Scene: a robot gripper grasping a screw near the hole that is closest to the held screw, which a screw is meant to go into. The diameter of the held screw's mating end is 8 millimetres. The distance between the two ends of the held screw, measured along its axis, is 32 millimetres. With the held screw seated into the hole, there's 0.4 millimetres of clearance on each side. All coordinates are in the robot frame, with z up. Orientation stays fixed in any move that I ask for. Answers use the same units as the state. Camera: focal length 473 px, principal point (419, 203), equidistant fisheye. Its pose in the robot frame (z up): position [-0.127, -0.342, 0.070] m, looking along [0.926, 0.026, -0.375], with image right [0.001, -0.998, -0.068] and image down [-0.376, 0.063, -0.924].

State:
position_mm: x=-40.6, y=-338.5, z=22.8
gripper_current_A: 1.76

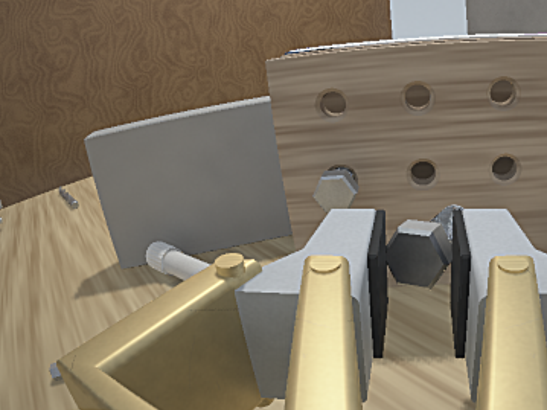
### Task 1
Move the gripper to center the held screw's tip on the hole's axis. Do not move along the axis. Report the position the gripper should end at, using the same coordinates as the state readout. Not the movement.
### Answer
x=-40.6, y=-330.3, z=22.6
